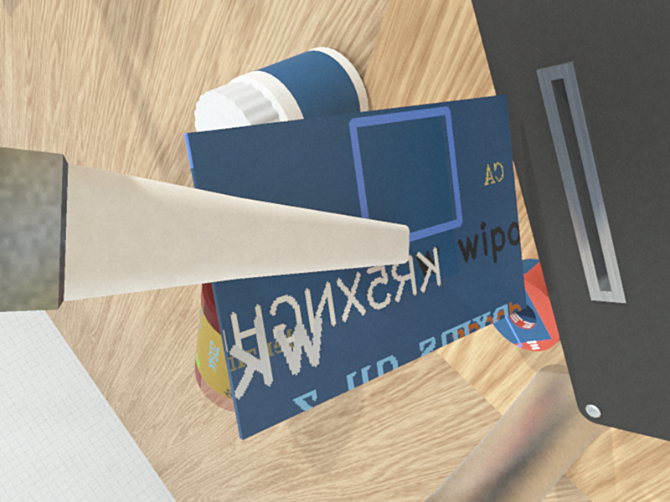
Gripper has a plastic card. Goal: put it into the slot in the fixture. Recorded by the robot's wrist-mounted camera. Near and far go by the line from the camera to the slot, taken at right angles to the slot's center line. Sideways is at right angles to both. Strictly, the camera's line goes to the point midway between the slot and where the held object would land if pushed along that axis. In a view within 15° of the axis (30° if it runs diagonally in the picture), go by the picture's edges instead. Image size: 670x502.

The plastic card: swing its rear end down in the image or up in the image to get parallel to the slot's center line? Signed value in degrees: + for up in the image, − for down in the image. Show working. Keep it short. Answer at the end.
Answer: Leading end at [515, 203]
50 mm back along its center line: [369, 247]
If it were straight, that would be at [387, 301]
The difference has a component of 52.6 px up in the image
At about 4.88 px/mm, that's 52.6 / 4.88 = 10.8 mm
Its rear end leans asin(10.8 / 50) = 12° that way, so its leading end points down in the image
Answer: -12

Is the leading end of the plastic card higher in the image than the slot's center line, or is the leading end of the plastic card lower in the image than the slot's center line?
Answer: higher

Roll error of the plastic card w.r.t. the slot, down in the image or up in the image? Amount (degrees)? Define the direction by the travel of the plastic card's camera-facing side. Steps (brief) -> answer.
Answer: Across its leading end, its midline runs from [505, 100] to [525, 301]
Matched to the slot, that would run from [504, 100] to [526, 302]
So it's rolled about 1° down in the image
Answer: 1° down

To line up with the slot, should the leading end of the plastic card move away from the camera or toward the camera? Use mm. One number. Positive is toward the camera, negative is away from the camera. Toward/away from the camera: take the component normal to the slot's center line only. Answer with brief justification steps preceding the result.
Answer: Leading end at [515, 203], slot at [582, 191]
Gap along the axis ≈ 10.3 mm
Pushed straight in, it lands at [536, 187]
Its miss has a component of 32.4 px away from the camera
Scale that way ≈ 3.35 px/mm
Offset = 32.4 / 3.35 = 9.7 mm
Answer: +9.7

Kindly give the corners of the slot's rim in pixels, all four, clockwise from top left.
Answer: [550, 80], [563, 78], [611, 291], [599, 290]

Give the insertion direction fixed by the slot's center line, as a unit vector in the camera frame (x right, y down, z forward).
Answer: [0.69, -0.44, 0.57]

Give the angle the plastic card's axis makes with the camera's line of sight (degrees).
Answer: 37

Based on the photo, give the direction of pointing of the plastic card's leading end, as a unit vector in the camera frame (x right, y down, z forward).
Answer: [0.77, -0.22, 0.60]

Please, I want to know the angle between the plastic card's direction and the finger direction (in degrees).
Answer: 14
